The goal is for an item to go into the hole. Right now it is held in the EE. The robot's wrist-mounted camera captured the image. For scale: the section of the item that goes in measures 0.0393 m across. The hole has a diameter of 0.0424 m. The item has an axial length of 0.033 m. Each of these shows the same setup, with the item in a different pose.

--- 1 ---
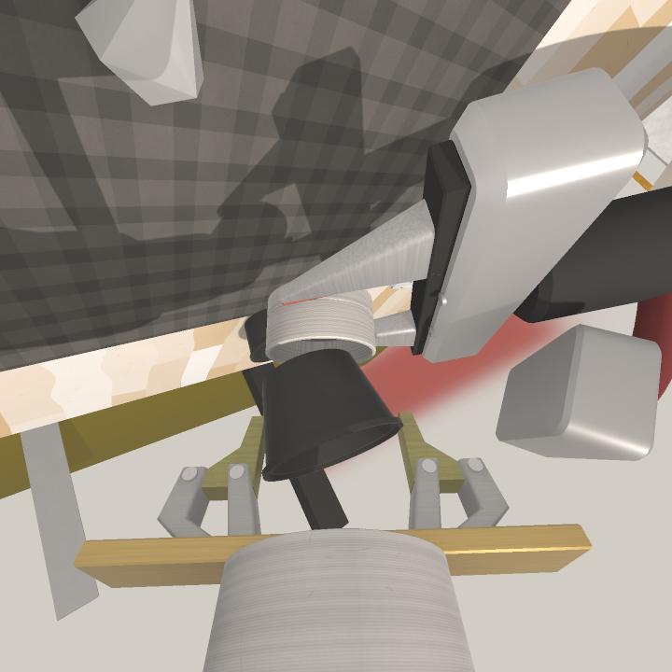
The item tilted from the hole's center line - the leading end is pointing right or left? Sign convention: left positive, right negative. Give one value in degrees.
18

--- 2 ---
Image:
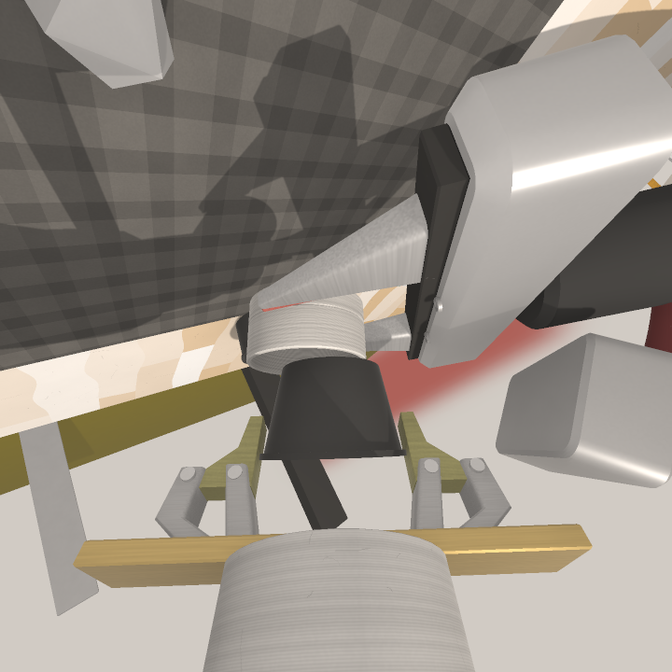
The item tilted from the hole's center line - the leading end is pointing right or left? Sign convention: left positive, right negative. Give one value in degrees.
0

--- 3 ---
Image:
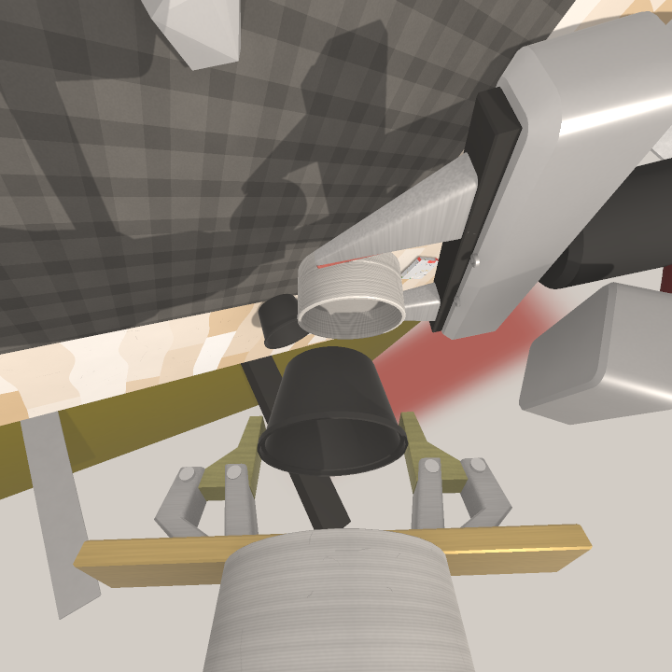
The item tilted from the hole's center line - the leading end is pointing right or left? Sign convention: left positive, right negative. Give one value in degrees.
1

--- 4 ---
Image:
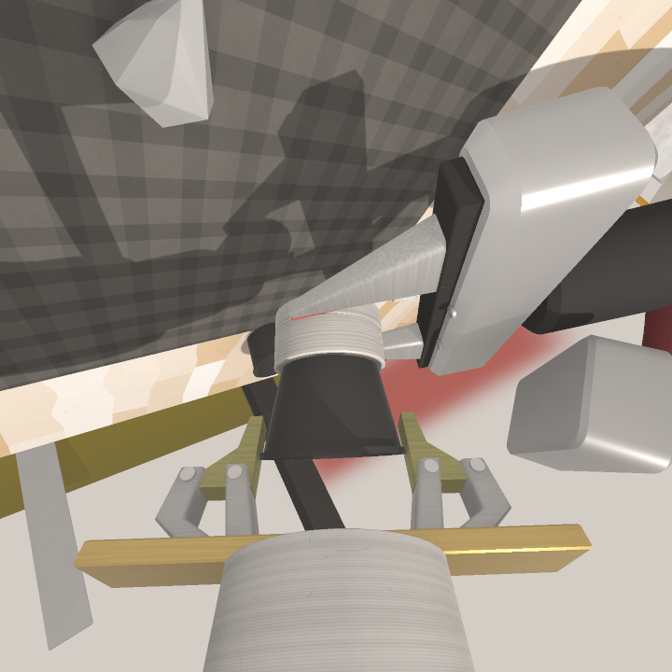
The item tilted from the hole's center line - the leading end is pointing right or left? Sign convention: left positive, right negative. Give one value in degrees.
0

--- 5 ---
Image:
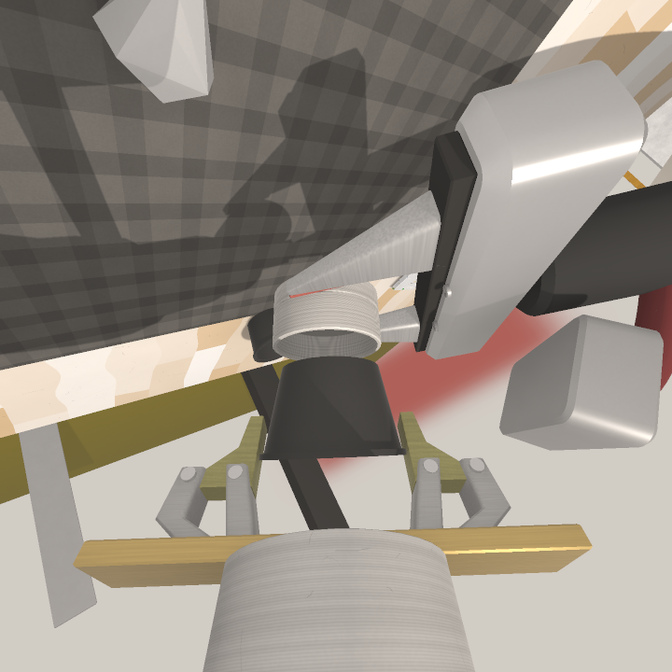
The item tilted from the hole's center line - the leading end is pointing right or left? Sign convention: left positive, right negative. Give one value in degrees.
0

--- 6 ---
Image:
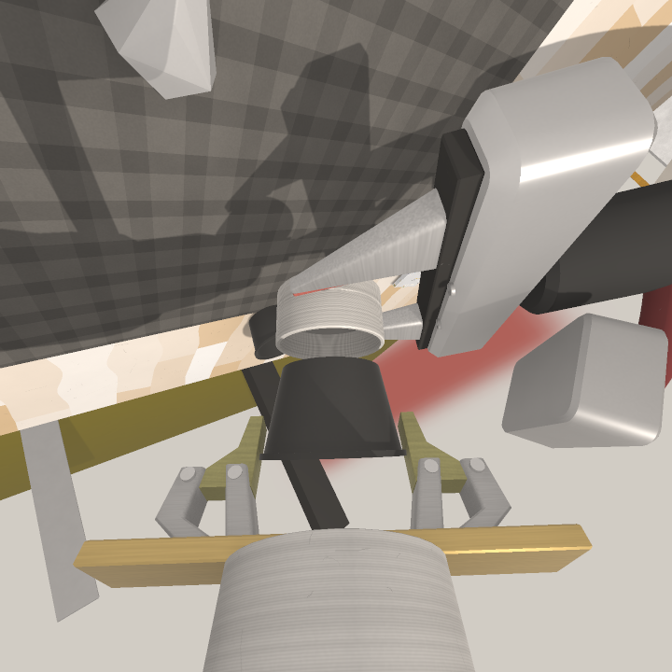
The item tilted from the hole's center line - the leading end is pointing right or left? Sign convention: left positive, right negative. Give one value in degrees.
0
